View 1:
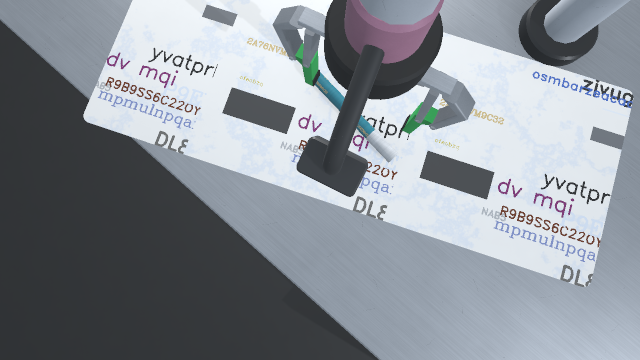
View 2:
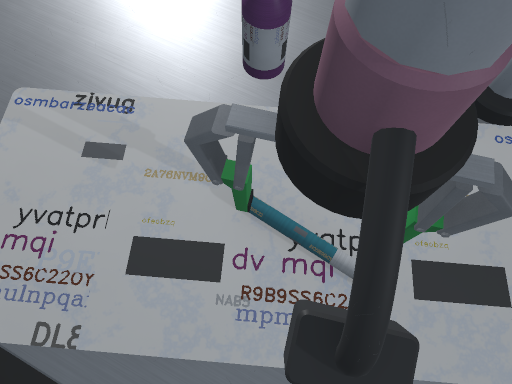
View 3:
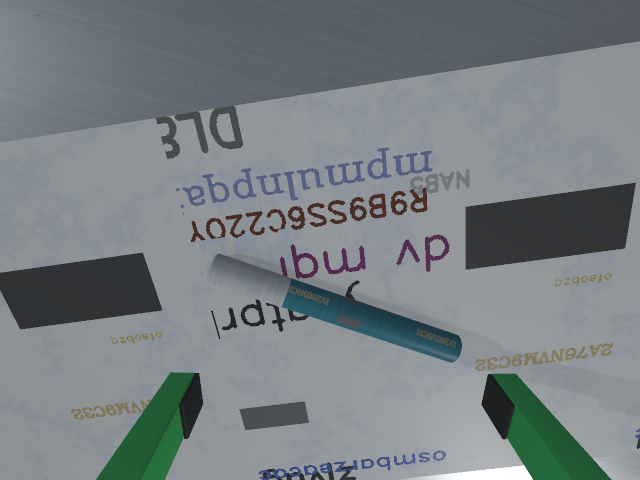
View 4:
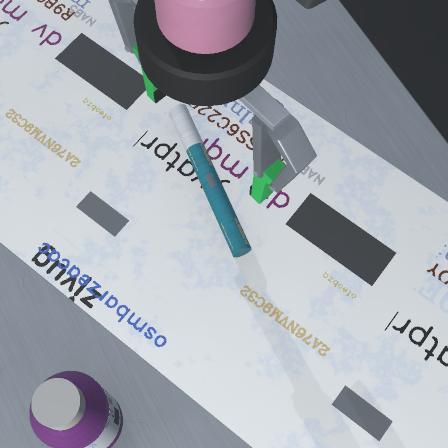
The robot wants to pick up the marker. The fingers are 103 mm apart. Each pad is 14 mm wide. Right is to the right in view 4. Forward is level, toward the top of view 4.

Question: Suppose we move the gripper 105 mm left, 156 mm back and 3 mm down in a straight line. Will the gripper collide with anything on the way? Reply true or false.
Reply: true
